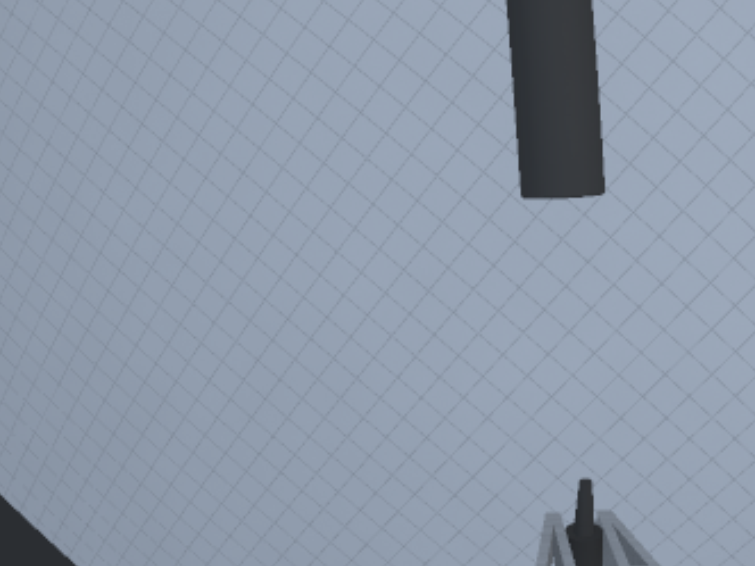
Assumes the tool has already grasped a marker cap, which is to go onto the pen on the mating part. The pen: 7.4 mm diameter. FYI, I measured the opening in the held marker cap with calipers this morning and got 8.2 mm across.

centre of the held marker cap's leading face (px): [563, 195]
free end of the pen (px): [585, 481]
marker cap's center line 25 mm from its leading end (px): [550, 18]
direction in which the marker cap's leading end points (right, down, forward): [0.08, 0.96, 0.28]
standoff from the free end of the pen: 49.5 mm
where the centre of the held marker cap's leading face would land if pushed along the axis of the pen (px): [560, 506]
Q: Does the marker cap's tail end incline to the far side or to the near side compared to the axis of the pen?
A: far side
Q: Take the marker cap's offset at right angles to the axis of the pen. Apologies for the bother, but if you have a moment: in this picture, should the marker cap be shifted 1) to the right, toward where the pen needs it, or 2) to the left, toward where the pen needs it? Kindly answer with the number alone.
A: 1
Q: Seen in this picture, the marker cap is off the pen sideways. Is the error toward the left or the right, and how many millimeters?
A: Toward the left, 4.0 mm
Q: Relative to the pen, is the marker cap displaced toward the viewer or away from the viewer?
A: Toward the viewer
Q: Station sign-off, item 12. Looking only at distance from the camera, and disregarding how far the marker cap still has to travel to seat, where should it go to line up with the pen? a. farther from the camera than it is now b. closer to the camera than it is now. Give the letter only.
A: a
